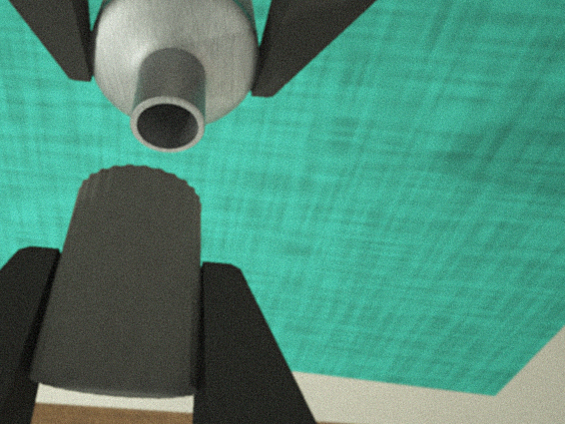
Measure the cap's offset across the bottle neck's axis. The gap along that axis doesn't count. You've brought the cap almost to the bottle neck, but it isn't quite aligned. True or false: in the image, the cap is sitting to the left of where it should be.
True

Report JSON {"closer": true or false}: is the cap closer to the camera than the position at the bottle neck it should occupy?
{"closer": true}

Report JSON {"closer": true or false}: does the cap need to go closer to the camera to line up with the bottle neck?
{"closer": false}
